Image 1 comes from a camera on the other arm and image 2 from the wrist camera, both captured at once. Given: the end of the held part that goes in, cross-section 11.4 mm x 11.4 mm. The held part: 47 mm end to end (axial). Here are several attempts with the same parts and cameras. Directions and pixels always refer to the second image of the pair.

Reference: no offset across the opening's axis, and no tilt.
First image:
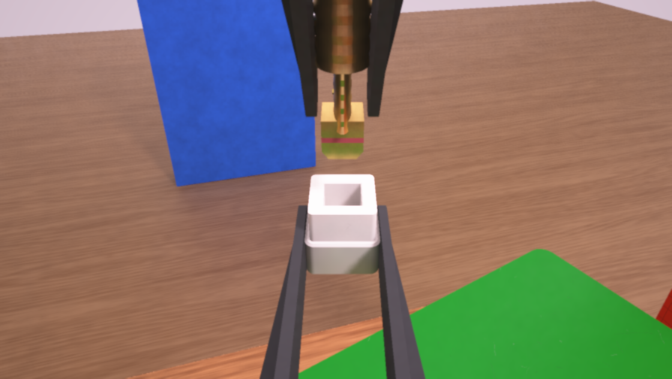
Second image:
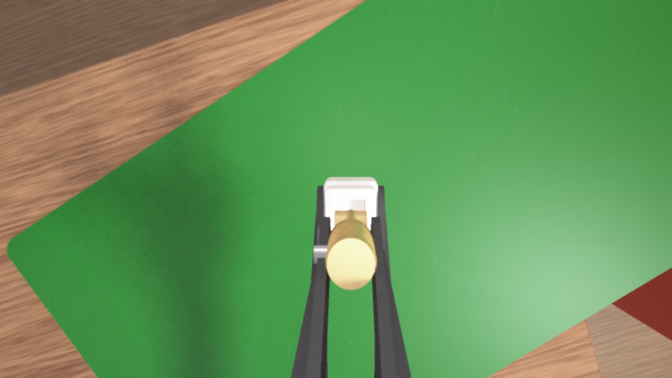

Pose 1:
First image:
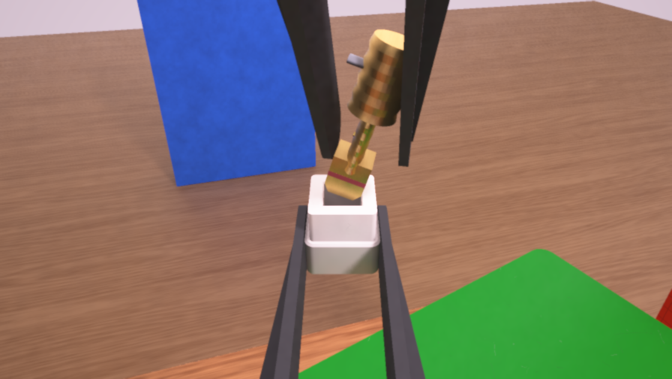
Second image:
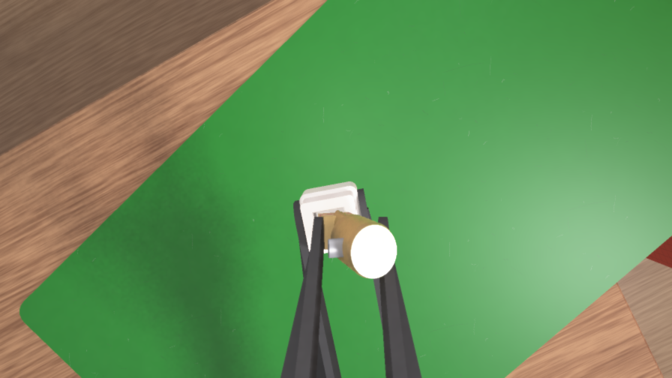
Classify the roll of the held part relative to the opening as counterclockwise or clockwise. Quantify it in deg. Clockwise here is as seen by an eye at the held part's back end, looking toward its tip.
10° clockwise

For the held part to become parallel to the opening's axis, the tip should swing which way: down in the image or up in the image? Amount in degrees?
6° up

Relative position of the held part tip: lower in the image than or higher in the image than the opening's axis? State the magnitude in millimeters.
0 mm

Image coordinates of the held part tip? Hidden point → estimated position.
[331, 226]

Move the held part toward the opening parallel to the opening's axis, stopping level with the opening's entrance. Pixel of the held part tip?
[331, 225]

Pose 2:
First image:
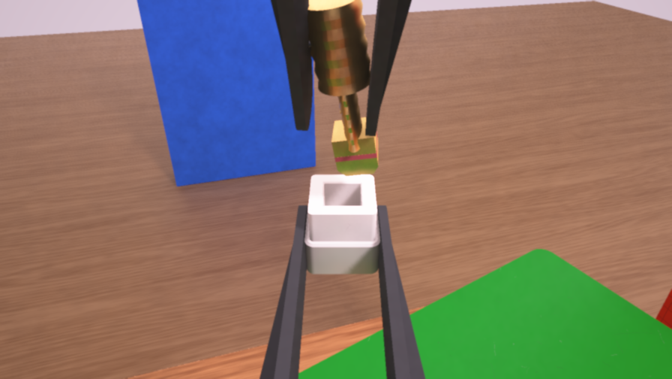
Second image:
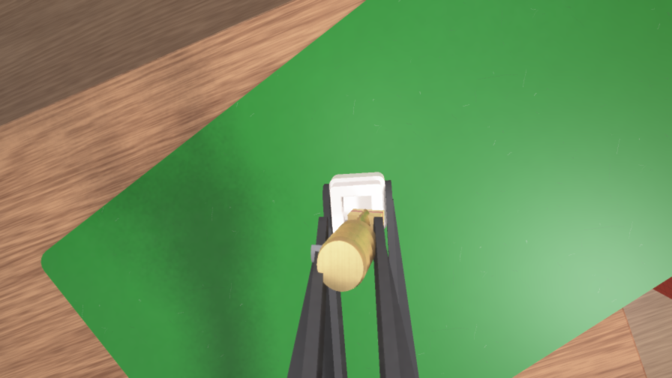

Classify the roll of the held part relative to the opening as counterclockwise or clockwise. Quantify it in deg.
4° clockwise

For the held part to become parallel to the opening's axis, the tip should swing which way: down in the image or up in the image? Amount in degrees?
1° down

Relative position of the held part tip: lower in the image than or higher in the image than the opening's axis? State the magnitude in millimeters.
2 mm lower

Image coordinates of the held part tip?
[370, 222]

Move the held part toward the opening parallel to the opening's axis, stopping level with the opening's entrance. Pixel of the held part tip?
[370, 215]

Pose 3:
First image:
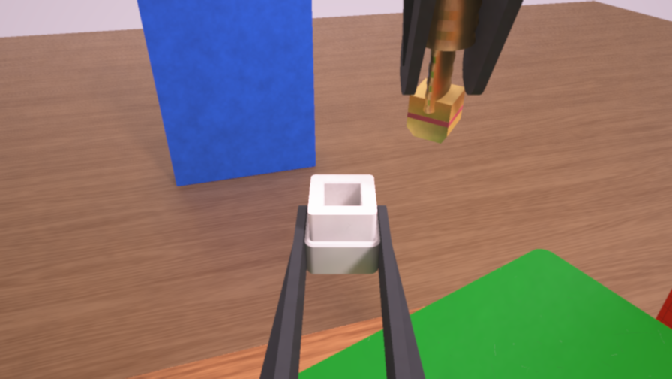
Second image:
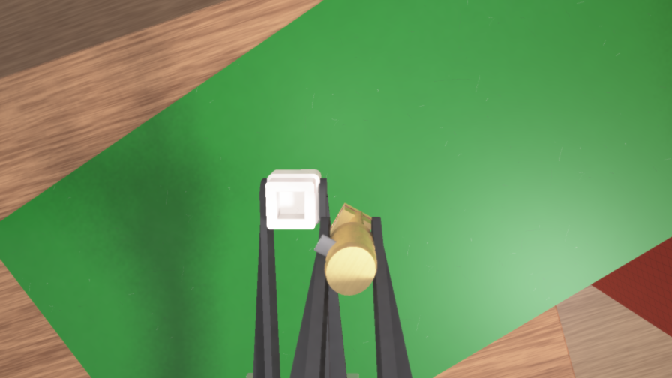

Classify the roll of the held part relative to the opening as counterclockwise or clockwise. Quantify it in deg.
29° clockwise

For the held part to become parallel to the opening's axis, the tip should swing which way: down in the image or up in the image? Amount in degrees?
2° down

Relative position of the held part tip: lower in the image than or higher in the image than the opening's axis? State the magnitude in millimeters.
0 mm

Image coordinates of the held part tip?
[350, 220]

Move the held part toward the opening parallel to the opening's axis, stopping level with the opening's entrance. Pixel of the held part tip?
[350, 206]

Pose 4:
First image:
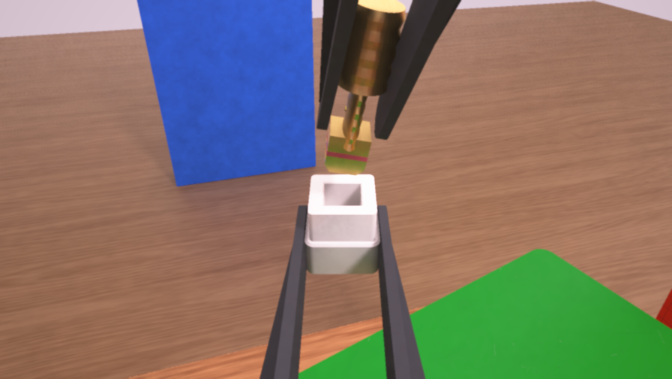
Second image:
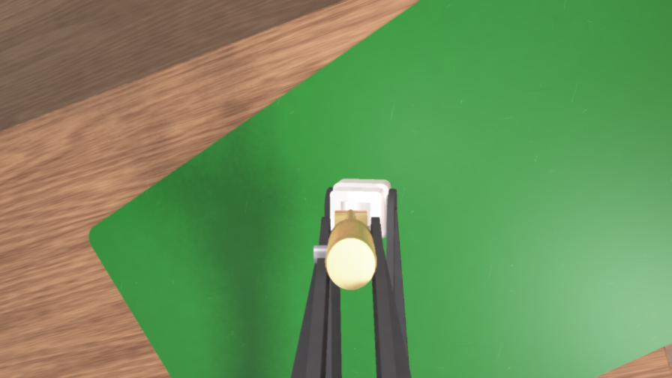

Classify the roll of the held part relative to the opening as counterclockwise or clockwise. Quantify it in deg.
0°

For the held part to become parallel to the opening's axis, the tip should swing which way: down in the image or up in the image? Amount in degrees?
0°

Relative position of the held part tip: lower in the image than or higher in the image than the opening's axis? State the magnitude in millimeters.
0 mm

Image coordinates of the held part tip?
[350, 222]

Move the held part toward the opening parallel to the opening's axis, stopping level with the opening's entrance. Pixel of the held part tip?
[355, 216]

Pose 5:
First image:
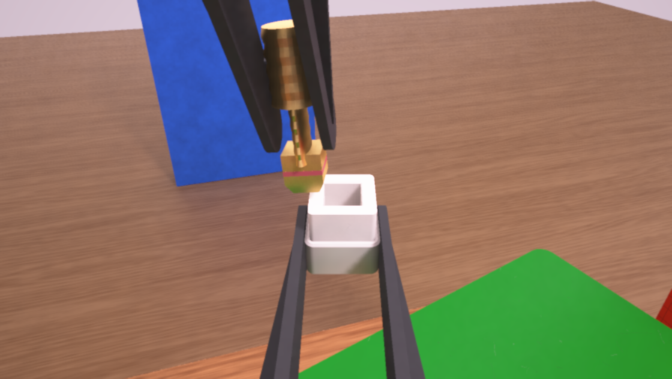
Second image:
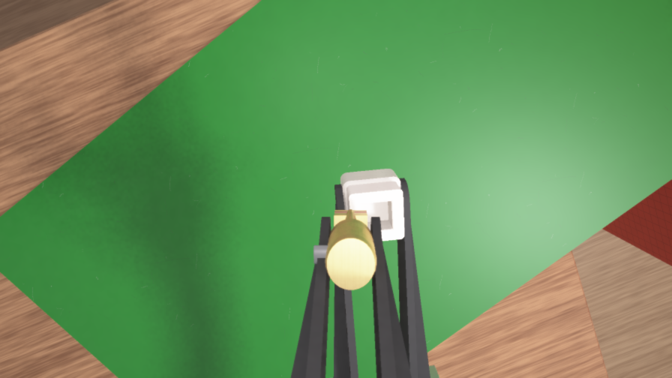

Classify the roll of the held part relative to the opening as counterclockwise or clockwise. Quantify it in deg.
4° clockwise

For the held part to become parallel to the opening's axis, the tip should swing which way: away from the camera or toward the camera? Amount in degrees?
10° toward

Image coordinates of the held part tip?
[350, 222]

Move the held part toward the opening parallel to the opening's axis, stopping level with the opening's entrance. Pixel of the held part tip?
[350, 220]
